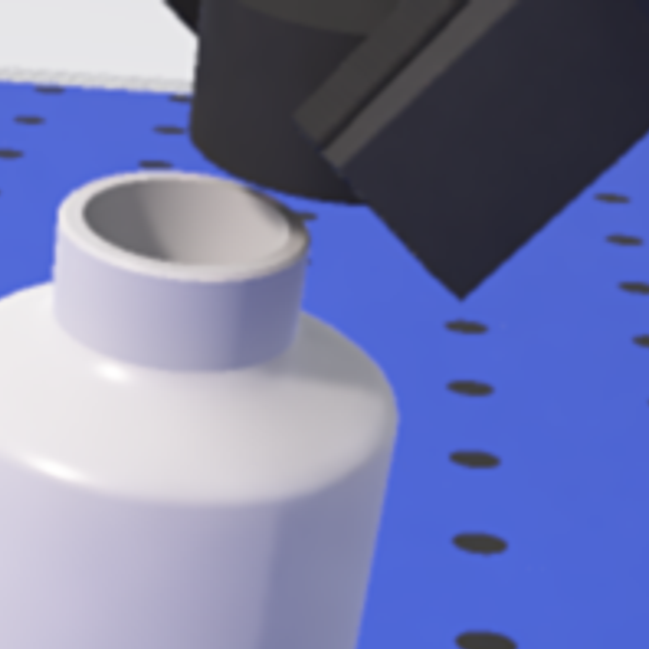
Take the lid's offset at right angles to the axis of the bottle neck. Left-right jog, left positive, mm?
15.4 mm
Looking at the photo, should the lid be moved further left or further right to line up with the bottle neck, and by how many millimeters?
Further left, 15.4 mm
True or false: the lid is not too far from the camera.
False
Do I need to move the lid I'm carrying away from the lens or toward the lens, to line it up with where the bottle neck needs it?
I need to move it toward the lens.
